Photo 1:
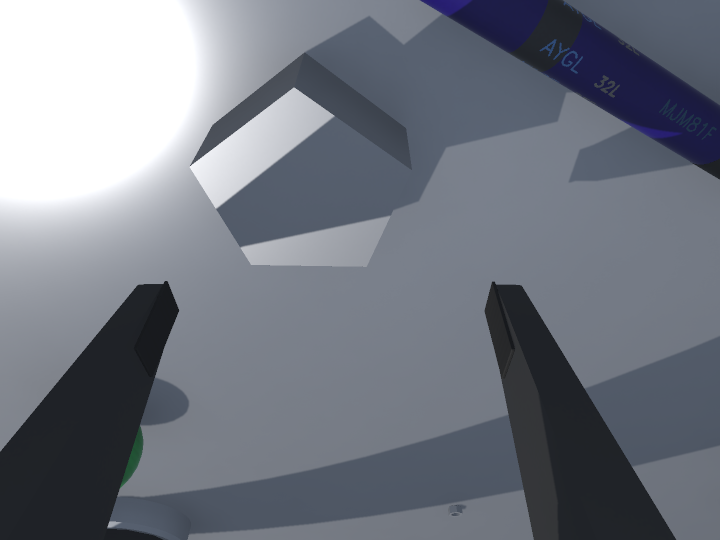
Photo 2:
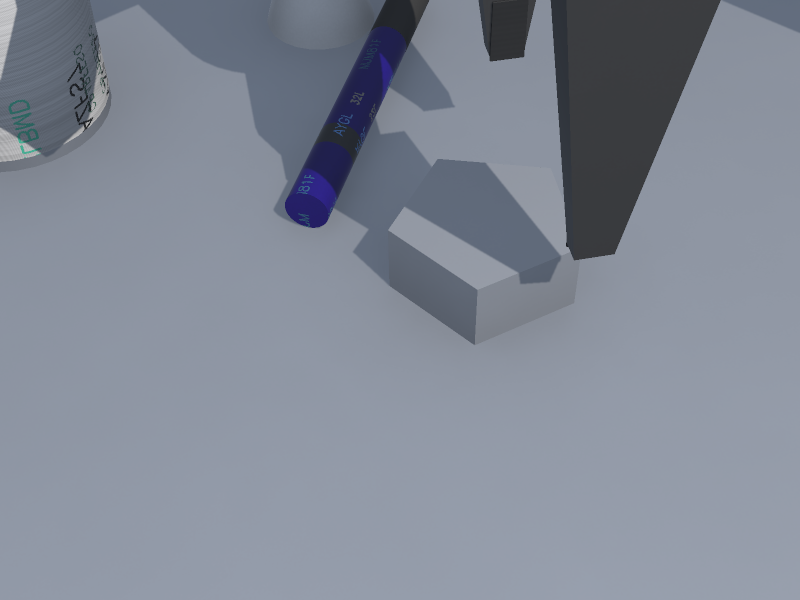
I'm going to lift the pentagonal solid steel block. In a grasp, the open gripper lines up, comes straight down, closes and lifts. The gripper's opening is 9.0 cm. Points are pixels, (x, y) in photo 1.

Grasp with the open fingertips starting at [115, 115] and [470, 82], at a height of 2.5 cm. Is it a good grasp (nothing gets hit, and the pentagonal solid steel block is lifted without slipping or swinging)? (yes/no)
no

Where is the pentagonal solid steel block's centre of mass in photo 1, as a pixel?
[307, 175]
